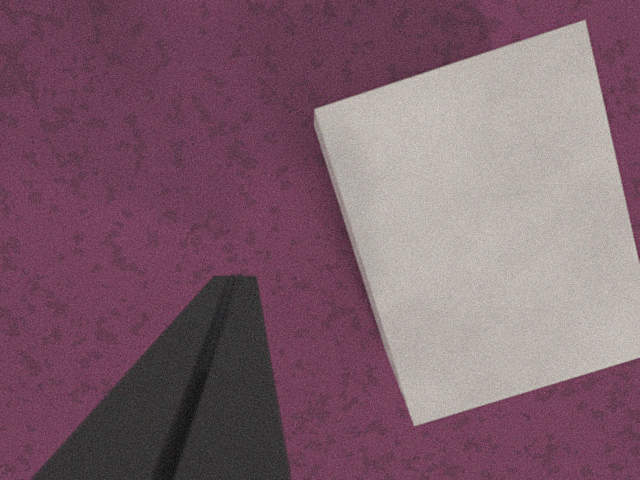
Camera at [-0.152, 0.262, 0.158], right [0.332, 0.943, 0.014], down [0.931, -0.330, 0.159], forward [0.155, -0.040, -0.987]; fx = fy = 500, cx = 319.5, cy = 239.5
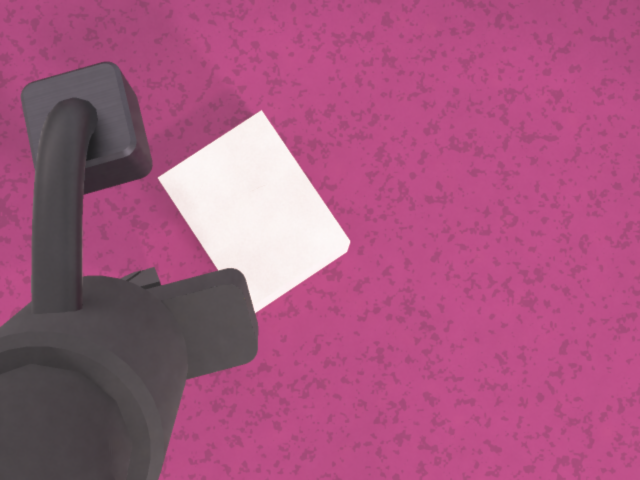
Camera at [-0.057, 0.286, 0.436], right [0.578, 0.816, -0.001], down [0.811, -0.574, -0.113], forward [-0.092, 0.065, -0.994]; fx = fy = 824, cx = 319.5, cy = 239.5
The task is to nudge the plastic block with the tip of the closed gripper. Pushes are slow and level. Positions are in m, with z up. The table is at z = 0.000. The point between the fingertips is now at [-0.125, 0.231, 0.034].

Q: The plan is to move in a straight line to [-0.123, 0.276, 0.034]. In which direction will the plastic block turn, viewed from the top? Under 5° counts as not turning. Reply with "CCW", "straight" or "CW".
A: straight
